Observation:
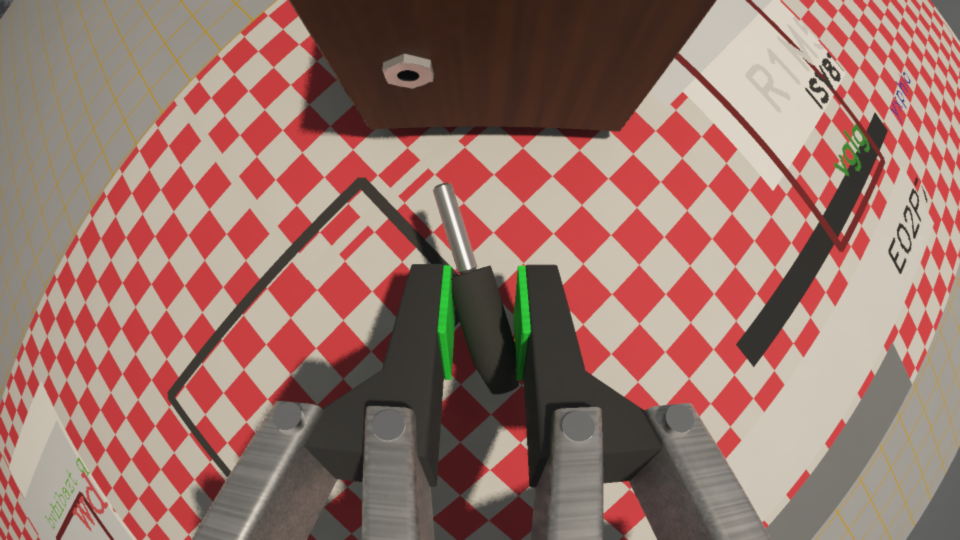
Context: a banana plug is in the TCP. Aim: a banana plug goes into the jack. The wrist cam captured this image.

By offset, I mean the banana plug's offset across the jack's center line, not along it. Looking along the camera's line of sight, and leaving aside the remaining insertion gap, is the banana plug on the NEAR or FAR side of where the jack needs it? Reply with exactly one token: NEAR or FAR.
FAR

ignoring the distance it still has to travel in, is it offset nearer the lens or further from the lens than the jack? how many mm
further from the lens, 6.5 mm

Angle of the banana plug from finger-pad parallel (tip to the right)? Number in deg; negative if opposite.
-18

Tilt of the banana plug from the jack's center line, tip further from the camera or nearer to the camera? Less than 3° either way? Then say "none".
nearer

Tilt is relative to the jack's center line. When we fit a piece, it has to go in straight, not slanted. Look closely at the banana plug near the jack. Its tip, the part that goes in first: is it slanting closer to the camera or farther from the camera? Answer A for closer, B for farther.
A

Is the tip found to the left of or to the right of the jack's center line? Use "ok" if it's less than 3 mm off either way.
right

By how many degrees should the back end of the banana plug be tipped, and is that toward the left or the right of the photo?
18°, toward the left.

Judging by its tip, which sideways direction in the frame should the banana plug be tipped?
Right

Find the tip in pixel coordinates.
[441, 184]

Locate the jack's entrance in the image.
[408, 75]

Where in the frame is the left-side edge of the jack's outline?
[396, 75]

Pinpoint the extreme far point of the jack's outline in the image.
[408, 81]

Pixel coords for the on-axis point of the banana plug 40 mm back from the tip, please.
[501, 376]

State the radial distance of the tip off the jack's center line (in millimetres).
10.0 mm
